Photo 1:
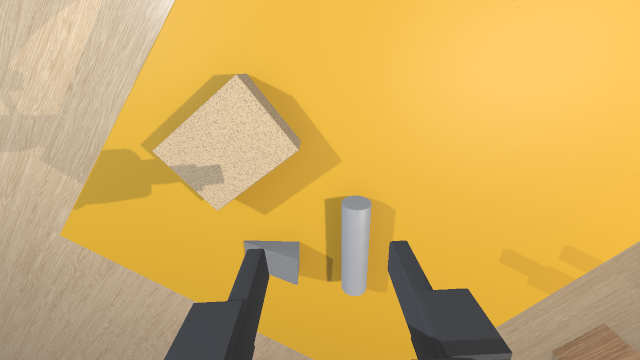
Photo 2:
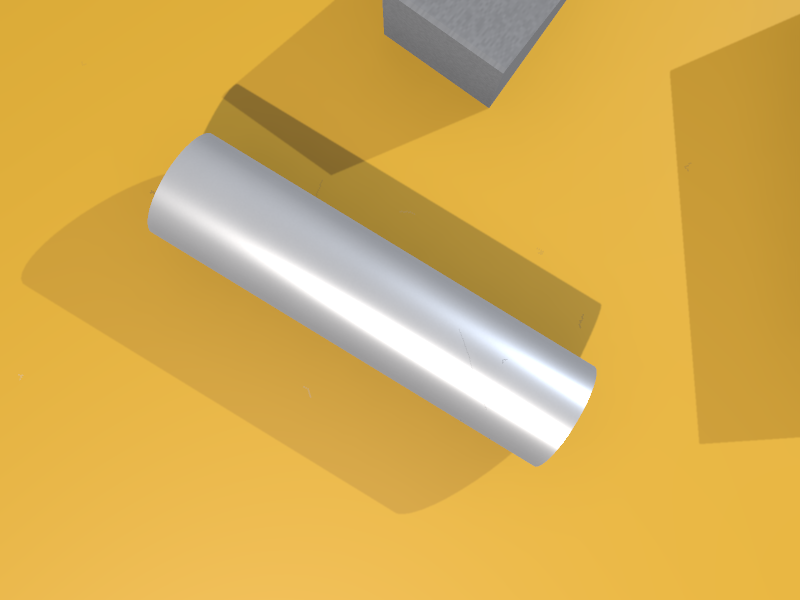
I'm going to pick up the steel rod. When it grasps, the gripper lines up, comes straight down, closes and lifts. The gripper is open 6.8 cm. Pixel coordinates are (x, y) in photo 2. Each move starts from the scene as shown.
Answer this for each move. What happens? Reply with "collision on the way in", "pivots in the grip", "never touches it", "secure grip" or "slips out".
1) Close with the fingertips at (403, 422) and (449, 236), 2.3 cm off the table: slips out
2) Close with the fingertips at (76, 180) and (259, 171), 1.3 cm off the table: collision on the way in
